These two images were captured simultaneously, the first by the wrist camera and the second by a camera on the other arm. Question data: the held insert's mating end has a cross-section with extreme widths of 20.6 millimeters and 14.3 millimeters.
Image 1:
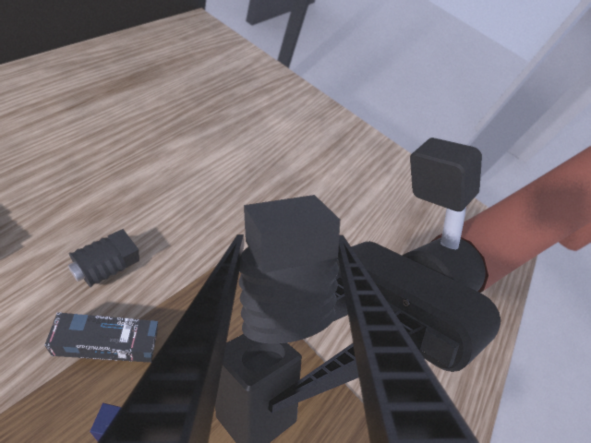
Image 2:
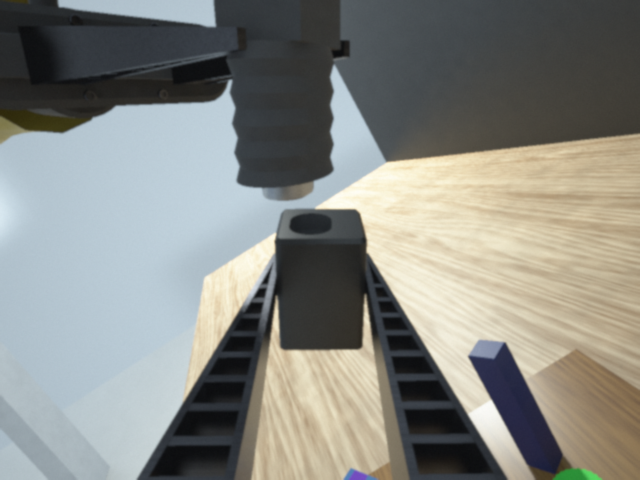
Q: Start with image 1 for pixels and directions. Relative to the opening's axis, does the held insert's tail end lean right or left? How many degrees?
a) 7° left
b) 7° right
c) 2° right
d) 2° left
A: d
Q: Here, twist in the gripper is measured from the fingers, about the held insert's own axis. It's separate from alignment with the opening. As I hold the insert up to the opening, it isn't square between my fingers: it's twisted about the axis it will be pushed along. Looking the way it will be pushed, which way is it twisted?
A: Counterclockwise
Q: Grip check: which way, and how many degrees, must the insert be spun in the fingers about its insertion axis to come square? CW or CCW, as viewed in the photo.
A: CW 20°
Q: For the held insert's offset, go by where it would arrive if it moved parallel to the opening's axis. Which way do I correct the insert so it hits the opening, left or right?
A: left
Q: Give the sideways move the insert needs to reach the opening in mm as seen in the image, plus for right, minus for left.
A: -12 mm
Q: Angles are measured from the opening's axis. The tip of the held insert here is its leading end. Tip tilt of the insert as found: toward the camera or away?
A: As found, the tip is tilted 2° away from the camera.
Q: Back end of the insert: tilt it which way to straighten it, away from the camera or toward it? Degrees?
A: Away from the camera, 2°
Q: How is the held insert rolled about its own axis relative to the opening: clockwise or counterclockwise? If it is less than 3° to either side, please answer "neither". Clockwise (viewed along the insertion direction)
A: clockwise
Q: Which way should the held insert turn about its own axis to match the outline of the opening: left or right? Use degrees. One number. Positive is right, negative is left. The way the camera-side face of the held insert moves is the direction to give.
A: 21
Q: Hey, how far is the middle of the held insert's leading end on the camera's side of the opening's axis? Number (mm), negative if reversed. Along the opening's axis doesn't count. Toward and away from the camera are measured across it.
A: -1
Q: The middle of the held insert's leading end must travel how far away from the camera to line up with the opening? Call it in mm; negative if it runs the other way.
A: -1
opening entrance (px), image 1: (263, 355)
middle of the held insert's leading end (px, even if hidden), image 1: (289, 330)
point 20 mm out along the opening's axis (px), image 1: (264, 322)
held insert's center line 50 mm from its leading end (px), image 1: (290, 237)
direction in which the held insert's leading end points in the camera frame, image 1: [-0.01, 0.89, 0.45]
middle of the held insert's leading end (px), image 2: (288, 193)
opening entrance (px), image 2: (310, 223)
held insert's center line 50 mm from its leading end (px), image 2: (282, 26)
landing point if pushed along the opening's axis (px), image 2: (290, 233)
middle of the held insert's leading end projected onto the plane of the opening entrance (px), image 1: (288, 353)
